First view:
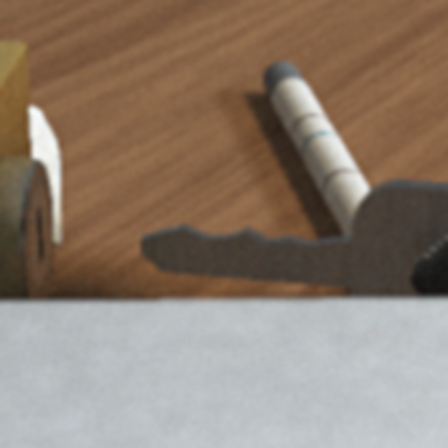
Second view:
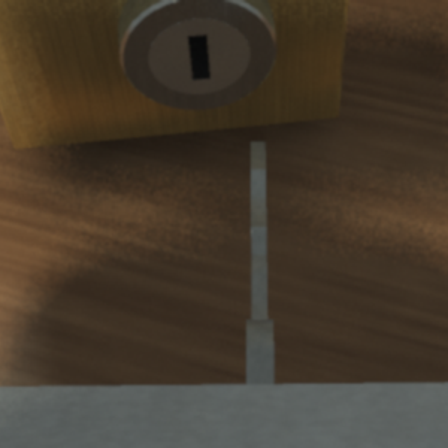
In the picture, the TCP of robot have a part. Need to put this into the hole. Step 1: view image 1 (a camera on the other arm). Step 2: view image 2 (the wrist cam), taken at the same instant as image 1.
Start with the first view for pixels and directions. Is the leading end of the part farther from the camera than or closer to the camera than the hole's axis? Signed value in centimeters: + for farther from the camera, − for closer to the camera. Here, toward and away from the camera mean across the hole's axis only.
0.70
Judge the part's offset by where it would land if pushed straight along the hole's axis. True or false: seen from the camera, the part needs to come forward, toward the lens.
True
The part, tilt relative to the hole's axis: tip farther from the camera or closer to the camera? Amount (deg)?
Farther, 5°
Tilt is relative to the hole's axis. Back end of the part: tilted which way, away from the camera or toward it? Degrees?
Toward the camera, 5°
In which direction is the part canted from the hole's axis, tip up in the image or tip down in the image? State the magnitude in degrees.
Up, 3°
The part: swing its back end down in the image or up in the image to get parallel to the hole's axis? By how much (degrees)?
Up, 3°
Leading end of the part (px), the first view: (142, 244)
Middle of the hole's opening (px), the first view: (39, 235)
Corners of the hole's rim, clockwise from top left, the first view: (40, 204), (43, 258), (39, 266), (36, 211)
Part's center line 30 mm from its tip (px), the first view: (360, 261)
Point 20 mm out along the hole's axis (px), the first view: (191, 240)
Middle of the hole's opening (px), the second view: (199, 57)
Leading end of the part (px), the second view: (258, 147)
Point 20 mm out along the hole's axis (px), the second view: (213, 183)
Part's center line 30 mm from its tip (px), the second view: (260, 357)
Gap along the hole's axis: 1.25 cm
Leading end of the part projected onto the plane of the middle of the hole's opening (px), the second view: (247, 72)
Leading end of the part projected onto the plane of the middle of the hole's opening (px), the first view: (50, 241)
